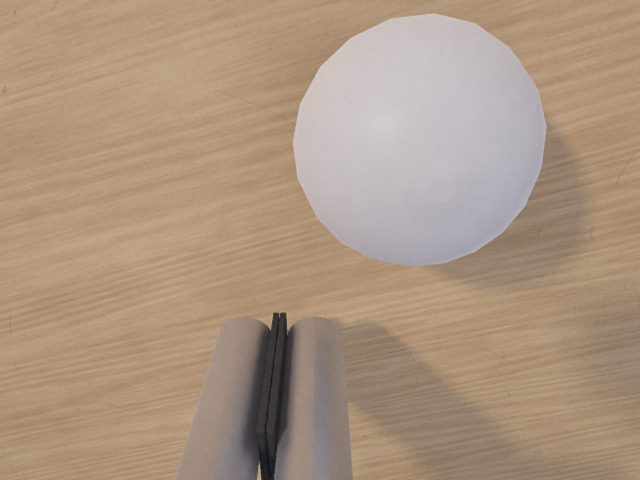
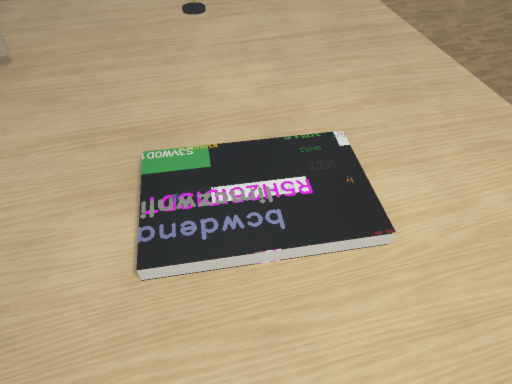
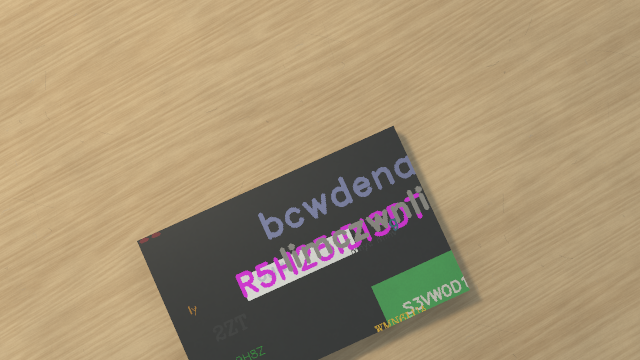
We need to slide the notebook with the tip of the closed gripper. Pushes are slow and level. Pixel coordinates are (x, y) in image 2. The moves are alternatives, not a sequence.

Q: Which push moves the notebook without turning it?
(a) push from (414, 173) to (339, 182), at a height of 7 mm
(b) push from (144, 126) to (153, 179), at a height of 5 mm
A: (a)
